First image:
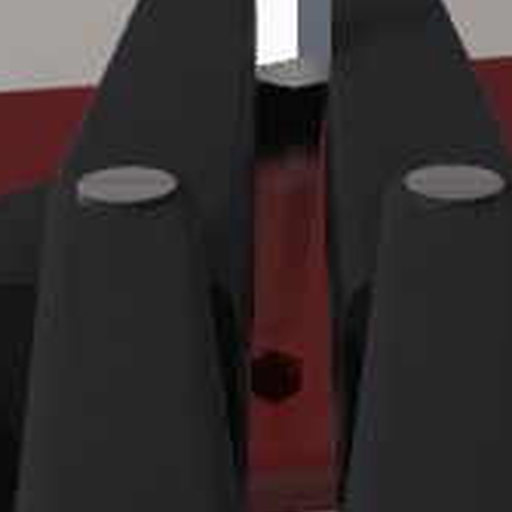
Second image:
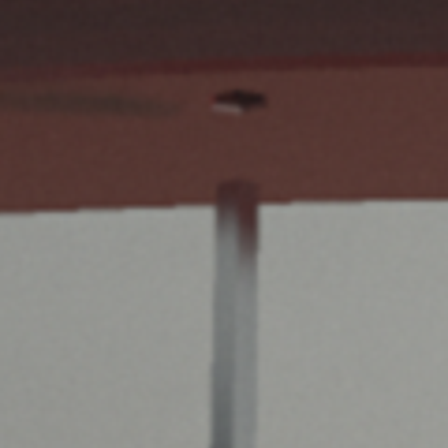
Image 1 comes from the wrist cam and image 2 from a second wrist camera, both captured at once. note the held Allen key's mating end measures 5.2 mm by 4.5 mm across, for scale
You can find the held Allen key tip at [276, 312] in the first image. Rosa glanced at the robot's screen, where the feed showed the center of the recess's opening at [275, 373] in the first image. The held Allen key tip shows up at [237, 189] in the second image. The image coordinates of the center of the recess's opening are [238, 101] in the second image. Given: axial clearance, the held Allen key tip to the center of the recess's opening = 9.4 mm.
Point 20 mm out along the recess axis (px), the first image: [273, 265]
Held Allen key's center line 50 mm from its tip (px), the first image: [287, 137]
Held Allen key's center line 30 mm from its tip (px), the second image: [233, 444]
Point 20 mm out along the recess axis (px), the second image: [239, 282]
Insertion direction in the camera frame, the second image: [-0.01, -0.99, 0.13]
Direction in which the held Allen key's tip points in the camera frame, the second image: [0.01, -0.92, 0.39]
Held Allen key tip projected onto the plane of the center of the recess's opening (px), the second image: [236, 106]
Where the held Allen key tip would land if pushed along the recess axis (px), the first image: [277, 361]
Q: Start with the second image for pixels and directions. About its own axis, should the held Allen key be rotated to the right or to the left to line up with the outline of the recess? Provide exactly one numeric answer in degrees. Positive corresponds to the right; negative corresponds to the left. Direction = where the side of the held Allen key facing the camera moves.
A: -4
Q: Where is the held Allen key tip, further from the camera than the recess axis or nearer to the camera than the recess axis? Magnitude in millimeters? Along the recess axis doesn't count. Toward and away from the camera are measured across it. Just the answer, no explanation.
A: Further, 1.3 mm
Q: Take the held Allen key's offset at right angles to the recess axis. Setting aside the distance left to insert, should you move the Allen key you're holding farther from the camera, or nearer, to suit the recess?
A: Nearer
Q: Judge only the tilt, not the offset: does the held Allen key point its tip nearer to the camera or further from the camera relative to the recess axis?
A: Further
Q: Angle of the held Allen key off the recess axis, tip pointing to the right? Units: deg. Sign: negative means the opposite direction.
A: 1
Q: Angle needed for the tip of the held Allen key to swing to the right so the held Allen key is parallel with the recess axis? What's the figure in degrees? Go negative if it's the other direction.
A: -1
